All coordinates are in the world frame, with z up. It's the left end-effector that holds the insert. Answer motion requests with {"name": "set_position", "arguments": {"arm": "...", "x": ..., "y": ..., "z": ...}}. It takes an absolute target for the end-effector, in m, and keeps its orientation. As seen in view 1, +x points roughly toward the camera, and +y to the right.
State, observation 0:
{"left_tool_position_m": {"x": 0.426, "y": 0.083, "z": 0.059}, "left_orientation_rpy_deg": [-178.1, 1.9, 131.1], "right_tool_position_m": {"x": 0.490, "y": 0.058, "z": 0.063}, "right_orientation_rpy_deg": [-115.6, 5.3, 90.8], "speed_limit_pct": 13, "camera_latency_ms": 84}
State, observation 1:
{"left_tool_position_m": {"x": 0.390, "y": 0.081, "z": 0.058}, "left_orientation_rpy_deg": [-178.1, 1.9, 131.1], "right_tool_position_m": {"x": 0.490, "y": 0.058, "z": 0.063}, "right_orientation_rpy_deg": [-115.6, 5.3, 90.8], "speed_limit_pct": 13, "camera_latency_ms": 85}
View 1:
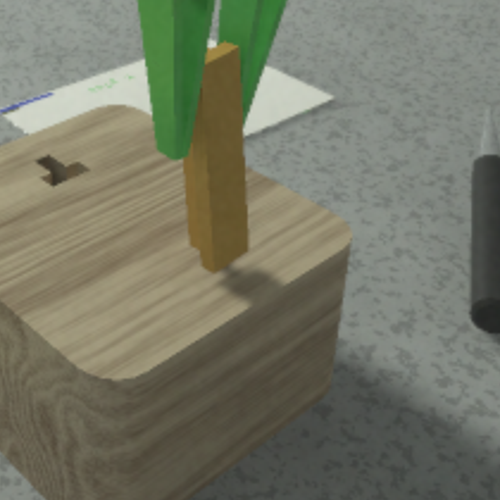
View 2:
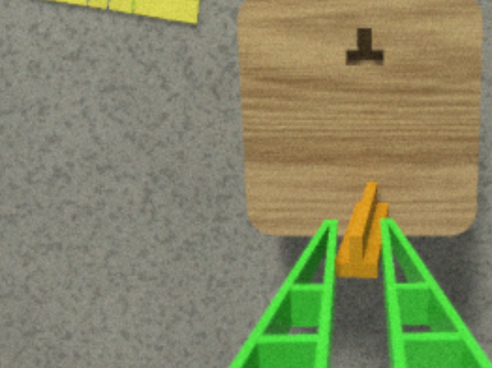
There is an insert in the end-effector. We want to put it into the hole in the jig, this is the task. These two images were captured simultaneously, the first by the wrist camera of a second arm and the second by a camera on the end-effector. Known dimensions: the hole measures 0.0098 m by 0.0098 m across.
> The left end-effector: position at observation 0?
{"x": 0.426, "y": 0.083, "z": 0.059}
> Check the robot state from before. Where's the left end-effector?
{"x": 0.390, "y": 0.081, "z": 0.058}
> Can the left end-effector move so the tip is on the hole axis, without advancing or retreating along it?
{"name": "set_position", "arguments": {"arm": "left", "x": 0.361, "y": 0.053, "z": 0.058}}
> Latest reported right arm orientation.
[-115.6, 5.3, 90.8]
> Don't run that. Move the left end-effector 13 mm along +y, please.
{"name": "set_position", "arguments": {"arm": "left", "x": 0.390, "y": 0.094, "z": 0.058}}
